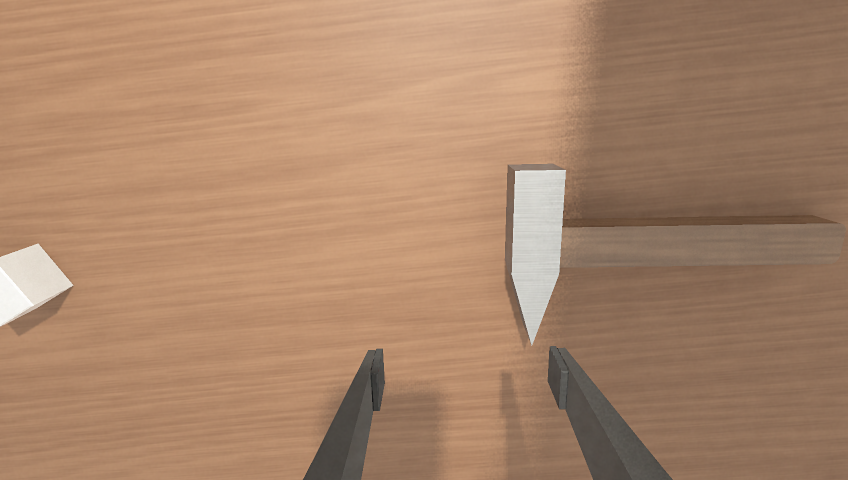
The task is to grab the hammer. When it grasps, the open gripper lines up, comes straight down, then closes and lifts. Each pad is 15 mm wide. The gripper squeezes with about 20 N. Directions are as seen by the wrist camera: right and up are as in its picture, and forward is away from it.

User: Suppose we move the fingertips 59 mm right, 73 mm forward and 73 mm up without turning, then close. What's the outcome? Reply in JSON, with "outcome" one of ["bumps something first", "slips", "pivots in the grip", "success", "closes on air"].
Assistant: {"outcome": "closes on air"}
